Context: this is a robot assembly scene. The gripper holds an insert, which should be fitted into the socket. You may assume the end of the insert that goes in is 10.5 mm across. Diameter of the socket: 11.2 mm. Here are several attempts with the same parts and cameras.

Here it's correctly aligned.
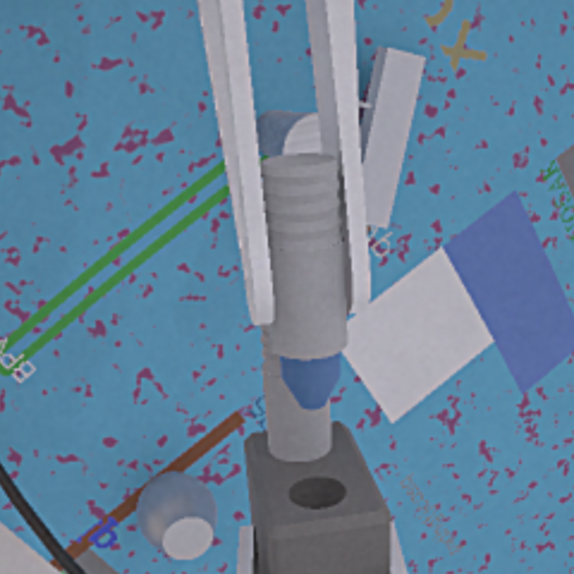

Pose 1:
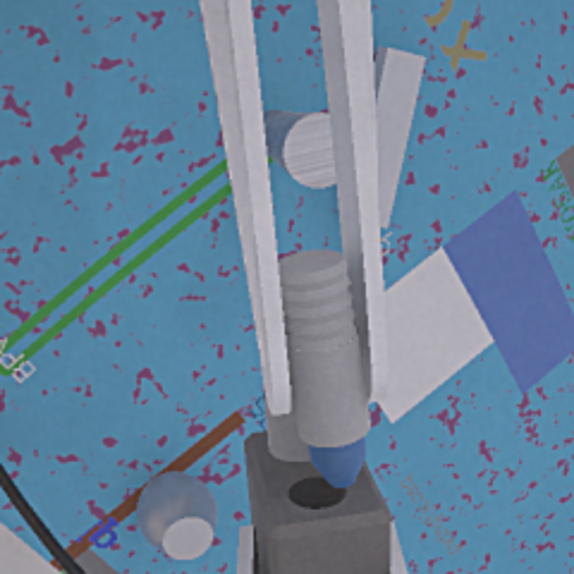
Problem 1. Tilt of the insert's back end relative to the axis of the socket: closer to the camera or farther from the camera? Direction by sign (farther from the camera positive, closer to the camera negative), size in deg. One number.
-1
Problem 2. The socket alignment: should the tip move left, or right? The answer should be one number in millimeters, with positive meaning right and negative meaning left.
-4.9

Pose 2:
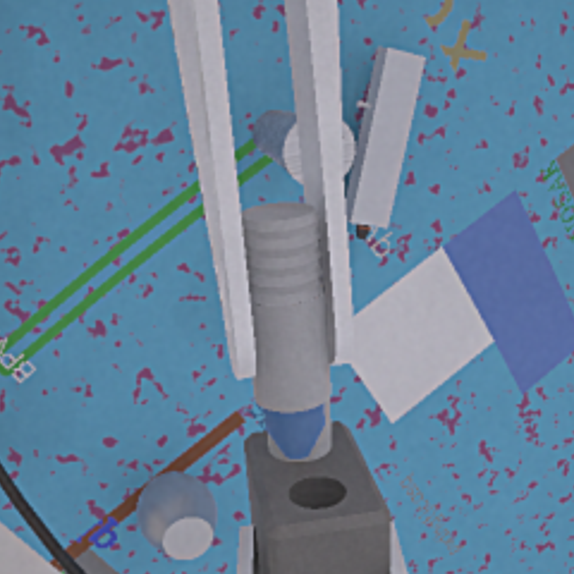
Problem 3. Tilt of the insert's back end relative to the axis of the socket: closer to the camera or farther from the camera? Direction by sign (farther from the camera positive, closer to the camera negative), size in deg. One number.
0
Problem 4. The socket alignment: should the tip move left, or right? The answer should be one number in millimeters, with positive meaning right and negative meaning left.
3.3

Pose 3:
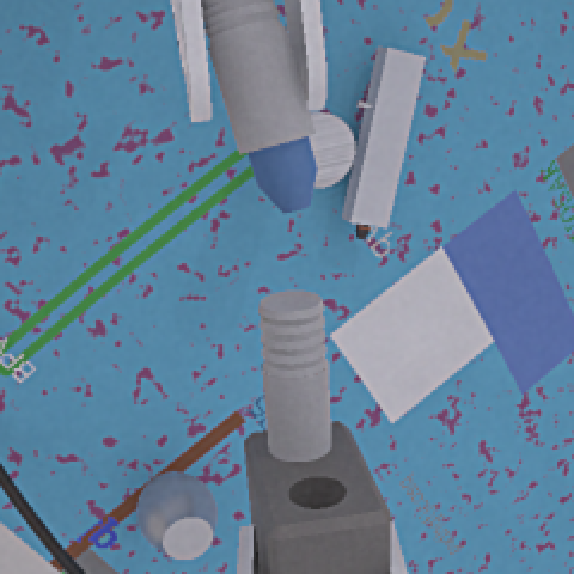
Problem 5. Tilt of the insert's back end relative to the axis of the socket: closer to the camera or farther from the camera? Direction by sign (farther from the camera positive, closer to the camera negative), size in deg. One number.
7
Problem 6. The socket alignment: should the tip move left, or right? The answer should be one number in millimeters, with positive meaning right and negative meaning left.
0.8

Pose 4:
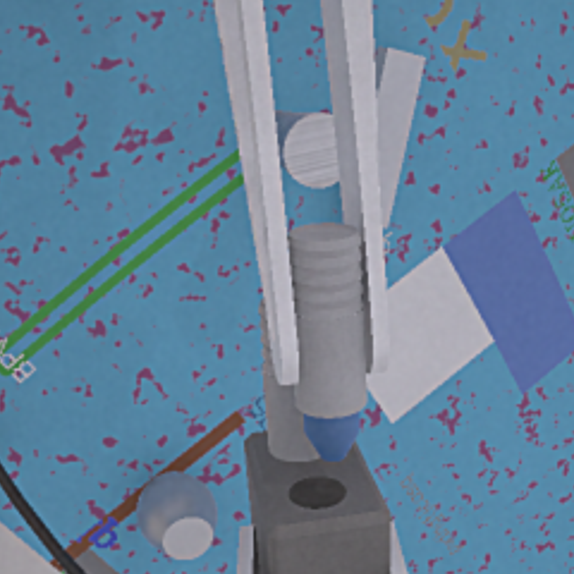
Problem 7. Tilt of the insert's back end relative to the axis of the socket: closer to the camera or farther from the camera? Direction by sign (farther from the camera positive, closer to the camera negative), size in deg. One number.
0
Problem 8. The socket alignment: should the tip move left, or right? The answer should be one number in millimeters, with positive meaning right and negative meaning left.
-3.3

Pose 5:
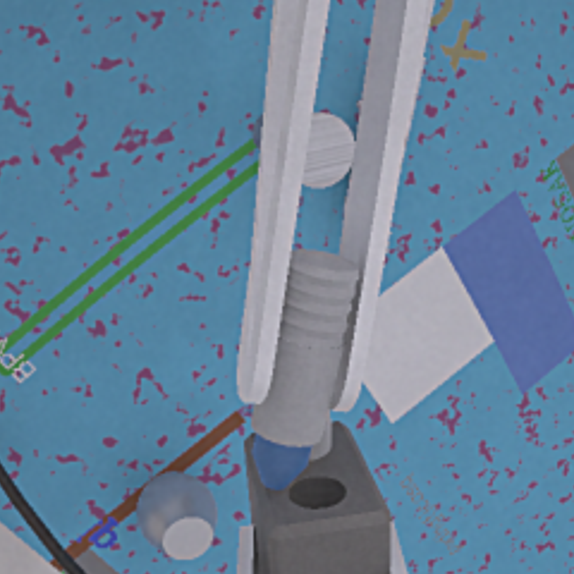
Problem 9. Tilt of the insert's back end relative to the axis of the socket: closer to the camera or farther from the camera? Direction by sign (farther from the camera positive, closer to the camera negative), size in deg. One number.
2
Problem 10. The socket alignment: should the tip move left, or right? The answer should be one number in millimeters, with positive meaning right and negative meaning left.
8.1

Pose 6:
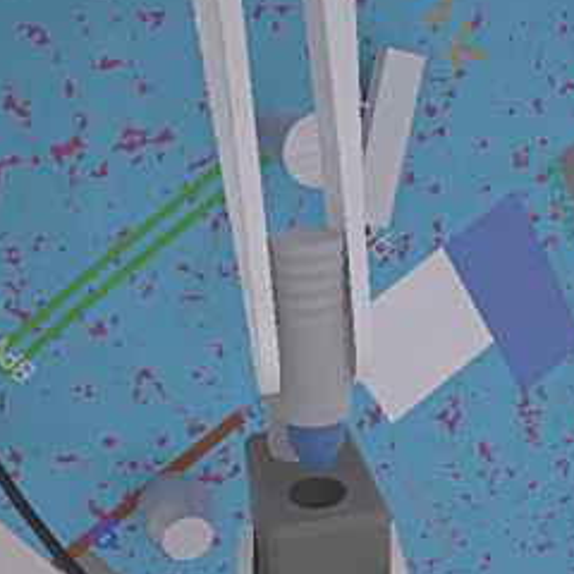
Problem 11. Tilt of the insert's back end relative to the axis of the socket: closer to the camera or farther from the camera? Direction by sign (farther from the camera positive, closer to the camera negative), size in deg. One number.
0
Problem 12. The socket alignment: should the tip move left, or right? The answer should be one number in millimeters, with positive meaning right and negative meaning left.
-0.2

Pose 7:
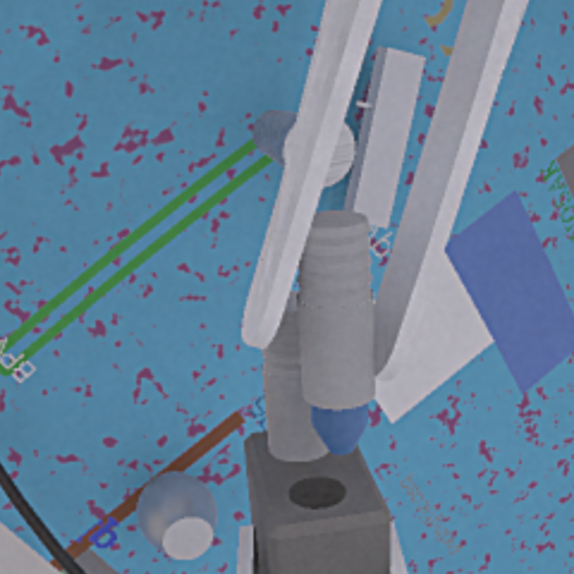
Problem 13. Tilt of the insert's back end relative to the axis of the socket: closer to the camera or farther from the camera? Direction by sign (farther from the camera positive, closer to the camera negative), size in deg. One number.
0
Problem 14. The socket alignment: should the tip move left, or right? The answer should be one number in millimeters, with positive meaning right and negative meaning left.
-4.8
